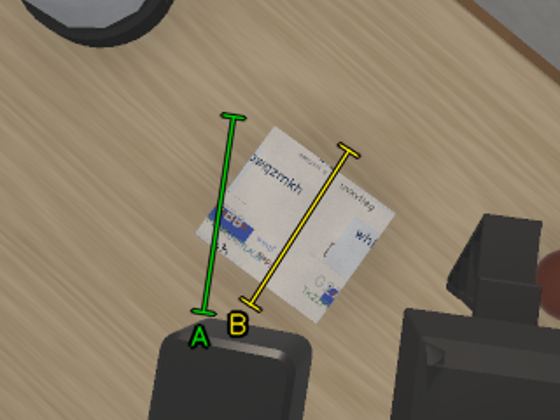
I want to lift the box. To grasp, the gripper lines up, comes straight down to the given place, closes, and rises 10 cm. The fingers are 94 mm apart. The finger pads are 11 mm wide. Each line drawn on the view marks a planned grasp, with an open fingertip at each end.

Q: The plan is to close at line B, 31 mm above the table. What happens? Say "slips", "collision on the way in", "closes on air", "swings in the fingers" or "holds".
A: holds
